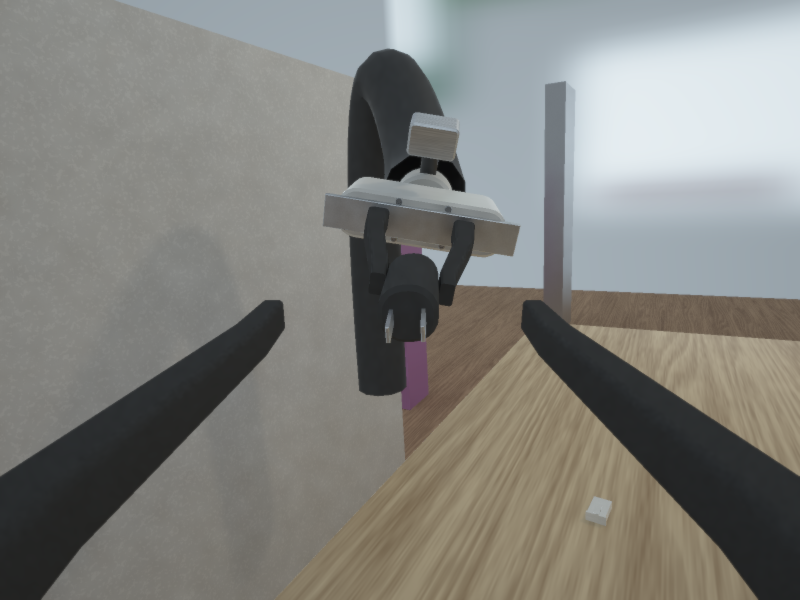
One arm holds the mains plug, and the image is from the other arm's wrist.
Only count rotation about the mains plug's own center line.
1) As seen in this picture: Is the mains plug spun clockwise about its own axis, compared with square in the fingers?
no
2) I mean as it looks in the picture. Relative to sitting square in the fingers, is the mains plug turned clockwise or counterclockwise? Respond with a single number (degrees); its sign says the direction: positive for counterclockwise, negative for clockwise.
12
